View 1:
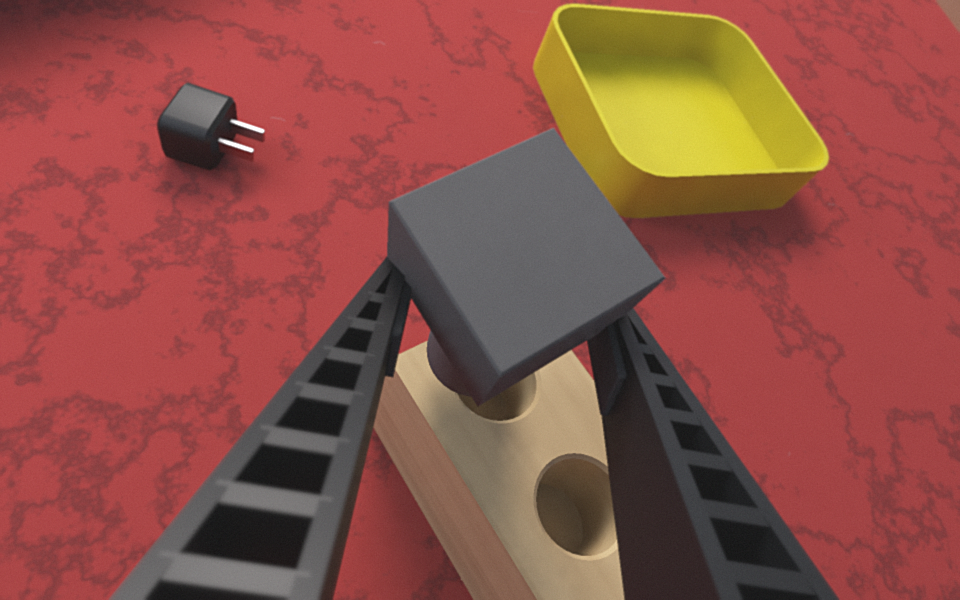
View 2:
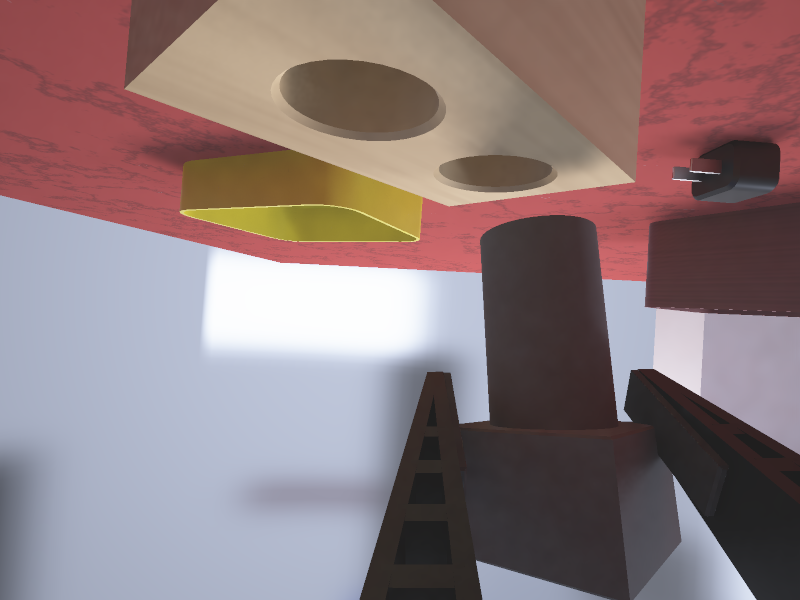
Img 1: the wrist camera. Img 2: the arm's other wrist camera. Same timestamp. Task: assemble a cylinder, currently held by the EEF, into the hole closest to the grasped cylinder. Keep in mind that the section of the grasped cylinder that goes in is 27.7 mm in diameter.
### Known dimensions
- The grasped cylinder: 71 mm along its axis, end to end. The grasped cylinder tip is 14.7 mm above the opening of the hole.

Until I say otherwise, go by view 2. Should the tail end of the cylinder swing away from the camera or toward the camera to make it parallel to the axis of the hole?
Away
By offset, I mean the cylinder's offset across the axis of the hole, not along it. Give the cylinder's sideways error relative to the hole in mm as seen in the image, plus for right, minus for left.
+11.3 mm
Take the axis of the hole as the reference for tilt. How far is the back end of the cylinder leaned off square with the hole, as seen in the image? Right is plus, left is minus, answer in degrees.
7°
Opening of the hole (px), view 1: [496, 377]
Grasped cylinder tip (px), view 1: [473, 350]
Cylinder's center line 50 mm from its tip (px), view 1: [507, 283]
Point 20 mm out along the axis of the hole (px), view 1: [516, 349]
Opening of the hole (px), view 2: [493, 176]
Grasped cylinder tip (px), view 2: [536, 236]
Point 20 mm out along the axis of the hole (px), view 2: [488, 254]
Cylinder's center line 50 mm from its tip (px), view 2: [553, 445]
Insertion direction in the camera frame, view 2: [0.07, -1.00, 0.03]
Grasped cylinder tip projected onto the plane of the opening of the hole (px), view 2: [539, 178]
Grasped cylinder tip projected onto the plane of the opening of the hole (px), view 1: [461, 370]
